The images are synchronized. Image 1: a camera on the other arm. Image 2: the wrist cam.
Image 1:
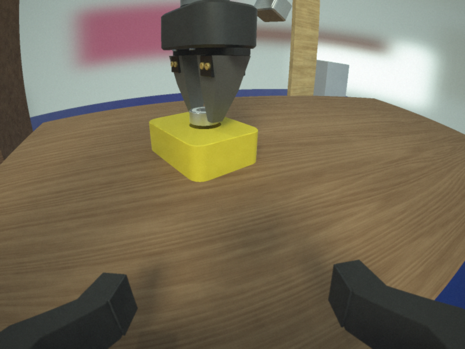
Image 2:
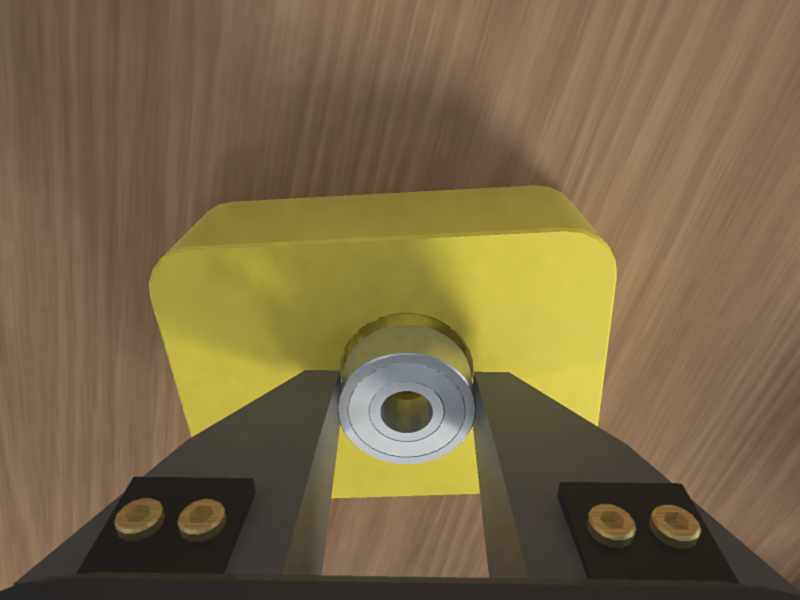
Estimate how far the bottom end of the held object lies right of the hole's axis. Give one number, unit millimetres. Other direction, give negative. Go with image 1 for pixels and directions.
-0.3

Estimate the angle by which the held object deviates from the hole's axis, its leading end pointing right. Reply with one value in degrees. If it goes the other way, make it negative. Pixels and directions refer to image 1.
-0.2

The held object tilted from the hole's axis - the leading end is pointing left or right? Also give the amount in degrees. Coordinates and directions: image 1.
left, 0.2 degrees

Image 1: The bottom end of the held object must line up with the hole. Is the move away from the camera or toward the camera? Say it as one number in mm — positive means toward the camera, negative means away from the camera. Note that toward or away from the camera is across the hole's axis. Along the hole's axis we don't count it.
-0.2
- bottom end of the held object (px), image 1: [204, 121]
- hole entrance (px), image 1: [205, 124]
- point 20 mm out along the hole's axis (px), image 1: [204, 104]
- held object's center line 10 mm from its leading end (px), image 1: [204, 111]
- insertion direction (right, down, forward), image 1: [-0.02, 0.88, 0.48]
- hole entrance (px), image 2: [406, 371]
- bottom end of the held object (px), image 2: [406, 380]
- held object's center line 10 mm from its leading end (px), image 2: [406, 407]
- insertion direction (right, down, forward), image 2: [0.02, -0.46, 0.89]
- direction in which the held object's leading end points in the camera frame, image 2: [0.01, -0.46, 0.89]
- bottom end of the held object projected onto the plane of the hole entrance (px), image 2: [406, 372]
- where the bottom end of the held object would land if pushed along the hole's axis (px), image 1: [204, 124]
